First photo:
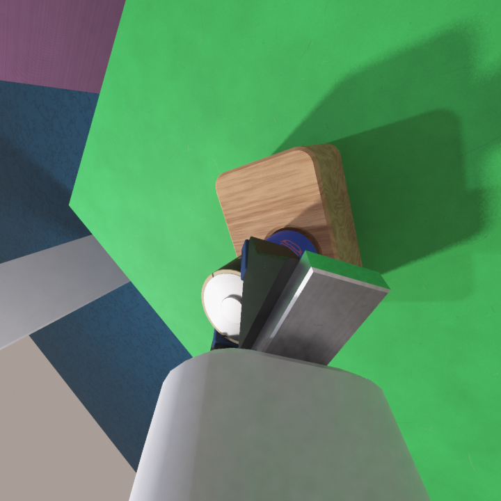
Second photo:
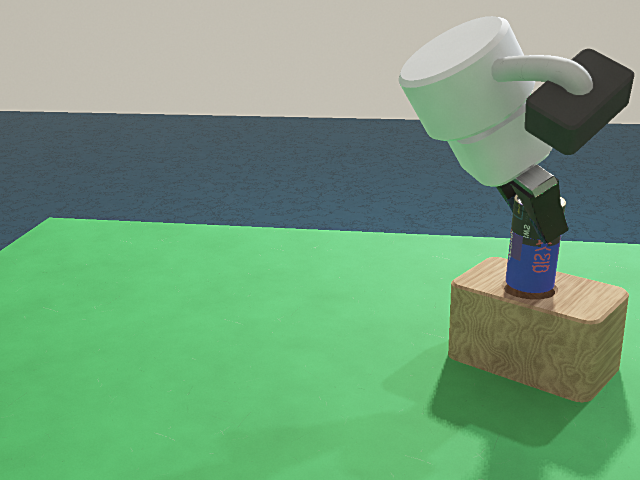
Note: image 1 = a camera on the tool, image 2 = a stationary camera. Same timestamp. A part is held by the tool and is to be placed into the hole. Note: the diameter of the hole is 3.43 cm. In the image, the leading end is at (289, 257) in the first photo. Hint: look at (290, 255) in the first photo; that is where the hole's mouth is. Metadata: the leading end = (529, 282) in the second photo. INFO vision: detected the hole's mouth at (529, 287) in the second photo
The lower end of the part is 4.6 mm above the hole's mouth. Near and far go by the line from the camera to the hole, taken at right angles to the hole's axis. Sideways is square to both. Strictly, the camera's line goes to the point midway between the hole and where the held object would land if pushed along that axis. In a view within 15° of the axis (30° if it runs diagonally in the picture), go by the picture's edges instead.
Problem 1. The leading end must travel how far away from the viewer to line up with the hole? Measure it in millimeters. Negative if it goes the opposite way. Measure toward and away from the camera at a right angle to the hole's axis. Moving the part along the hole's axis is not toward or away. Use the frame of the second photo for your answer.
+1.4
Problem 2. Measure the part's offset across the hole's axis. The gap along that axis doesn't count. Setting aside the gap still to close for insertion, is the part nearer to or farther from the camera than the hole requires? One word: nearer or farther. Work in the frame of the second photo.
nearer
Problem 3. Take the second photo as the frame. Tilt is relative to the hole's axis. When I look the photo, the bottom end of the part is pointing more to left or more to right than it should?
left
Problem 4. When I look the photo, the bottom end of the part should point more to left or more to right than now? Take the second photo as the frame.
right
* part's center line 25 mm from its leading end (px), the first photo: (272, 274)
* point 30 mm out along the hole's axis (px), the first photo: (269, 277)
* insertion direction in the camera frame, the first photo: [0.48, -0.35, 0.80]
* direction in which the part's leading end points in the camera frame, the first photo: [0.47, -0.30, 0.83]
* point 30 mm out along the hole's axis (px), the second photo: (532, 247)
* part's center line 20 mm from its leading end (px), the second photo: (532, 256)
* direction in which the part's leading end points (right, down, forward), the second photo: [-0.01, 0.92, 0.40]
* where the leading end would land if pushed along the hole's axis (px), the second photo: (529, 288)
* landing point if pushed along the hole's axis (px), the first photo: (292, 254)
